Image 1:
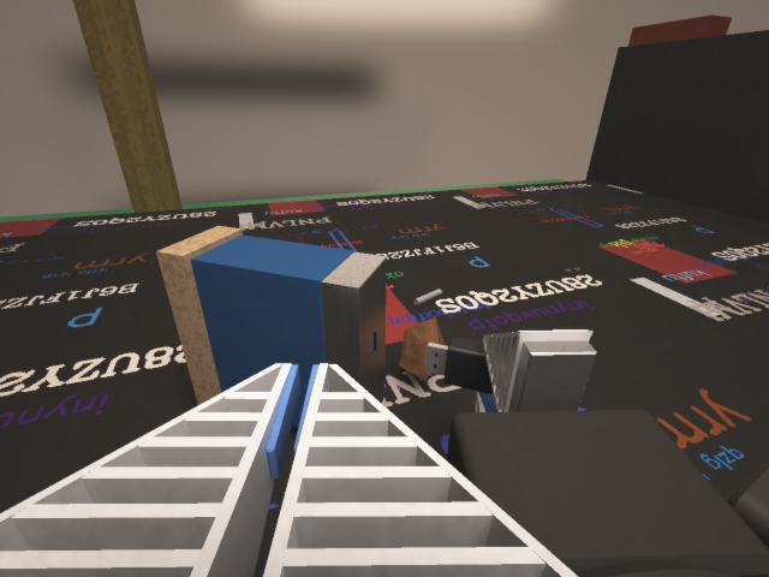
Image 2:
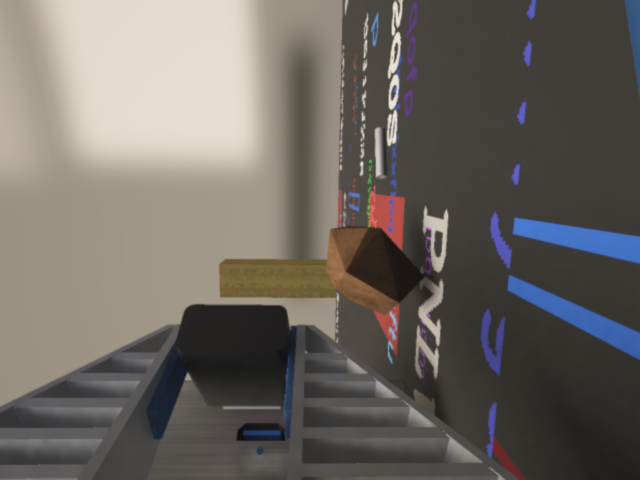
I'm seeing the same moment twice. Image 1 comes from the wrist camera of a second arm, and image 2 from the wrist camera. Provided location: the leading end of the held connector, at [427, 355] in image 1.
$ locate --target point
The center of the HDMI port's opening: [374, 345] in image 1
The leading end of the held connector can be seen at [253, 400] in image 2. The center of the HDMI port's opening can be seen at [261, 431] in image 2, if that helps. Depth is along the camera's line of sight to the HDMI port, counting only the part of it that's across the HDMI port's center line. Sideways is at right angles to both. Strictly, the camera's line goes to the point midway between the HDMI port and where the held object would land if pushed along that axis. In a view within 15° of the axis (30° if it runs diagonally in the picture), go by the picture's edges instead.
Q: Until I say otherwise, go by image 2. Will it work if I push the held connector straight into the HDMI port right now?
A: Yes. It's lined up and straight, so slide it straight in.
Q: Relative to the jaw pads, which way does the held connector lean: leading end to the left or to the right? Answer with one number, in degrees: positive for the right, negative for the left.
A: 0
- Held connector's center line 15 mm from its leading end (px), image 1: [461, 363]
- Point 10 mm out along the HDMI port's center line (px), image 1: [395, 349]
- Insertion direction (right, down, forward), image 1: [-0.95, -0.15, 0.28]
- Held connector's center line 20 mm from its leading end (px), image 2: [243, 365]
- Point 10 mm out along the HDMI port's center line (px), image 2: [258, 420]
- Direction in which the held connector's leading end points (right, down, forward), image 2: [-0.03, 0.67, 0.74]
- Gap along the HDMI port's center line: 24.7 mm
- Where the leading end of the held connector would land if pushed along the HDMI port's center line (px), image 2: [261, 431]
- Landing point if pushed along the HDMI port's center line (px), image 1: [374, 344]
